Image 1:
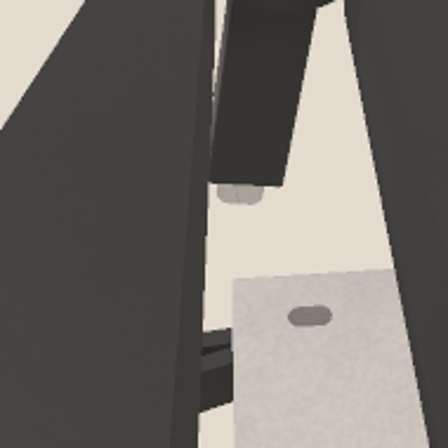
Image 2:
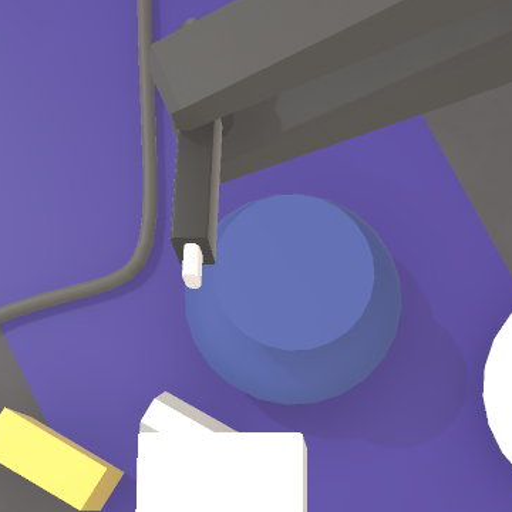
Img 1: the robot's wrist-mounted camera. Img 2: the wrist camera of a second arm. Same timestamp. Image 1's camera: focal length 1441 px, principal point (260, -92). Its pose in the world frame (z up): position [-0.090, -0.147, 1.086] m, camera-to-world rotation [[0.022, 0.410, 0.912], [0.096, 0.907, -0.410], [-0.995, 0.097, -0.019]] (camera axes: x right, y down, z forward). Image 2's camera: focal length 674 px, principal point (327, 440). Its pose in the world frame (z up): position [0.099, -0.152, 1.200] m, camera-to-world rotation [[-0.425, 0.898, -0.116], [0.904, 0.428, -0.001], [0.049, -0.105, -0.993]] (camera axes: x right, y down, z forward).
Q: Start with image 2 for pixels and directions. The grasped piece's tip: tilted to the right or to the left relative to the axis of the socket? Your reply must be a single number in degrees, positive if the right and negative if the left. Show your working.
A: Tip at (191, 281)
30 mm back along its center line: (200, 133)
If it were straight, that would be at (195, 113)
The difference has a component of 6.2 px to the right
At about 5.75 px/mm, that's 6.2 / 5.75 = 1.1 mm
Its back end leans asin(1.1 / 30) = 2° that way, so its tip points to the left
Final answer: -2

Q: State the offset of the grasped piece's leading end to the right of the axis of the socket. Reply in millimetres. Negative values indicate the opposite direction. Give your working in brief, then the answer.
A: Tip at (191, 281), socket at (190, 438)
Gap along the axis ≈ 26.1 mm
Pushed straight in, it lands at (188, 434)
Its miss has a component of 2.0 px to the left
Scale that way ≈ 5.98 px/mm
Offset = 2.0 / 5.98 = 0.3 mm
Final answer: -0.3

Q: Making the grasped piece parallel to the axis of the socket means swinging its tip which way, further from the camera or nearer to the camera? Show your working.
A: Tip at (191, 281)
30 mm back along its center line: (200, 133)
If it were straight, that would be at (195, 113)
The difference has a component of 16.6 px further from the camera
At about 3.12 px/mm, that's 16.6 / 3.12 = 5.3 mm
Its back end leans asin(5.3 / 30) = 10° that way, so its tip points nearer to the camera
Final answer: further

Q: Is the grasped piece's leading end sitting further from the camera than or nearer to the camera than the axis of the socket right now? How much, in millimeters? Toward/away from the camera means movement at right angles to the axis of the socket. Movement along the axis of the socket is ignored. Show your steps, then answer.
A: Image 2: tip at (191, 281), socket at (190, 438)
Image 1: tip at (239, 195), socket at (309, 316)
Let g be the gap along the axis, d the offset away from image 2's camera, and s the offset to the right in image 2
s ≈ -0.3 mm
In image 2 it looks 26.7 mm out along the axis: 0.99 g - 0.1 d = 26.7
In image 1 it looks -6.8 mm across the axis (right is positive): 0.98 d + 0.19 s = -6.8
Solving: g = 26.3 mm, d = -6.9 mm
Final answer: 6.9 mm nearer
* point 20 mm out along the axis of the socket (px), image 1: (302, 217)
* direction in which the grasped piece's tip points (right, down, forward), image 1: [-0.11, 0.76, 0.64]
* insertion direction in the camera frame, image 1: [0.07, 0.76, 0.65]
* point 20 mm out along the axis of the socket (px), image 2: (192, 327)
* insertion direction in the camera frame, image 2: [0.00, 1.00, -0.10]
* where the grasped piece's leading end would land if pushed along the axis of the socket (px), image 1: (255, 327)
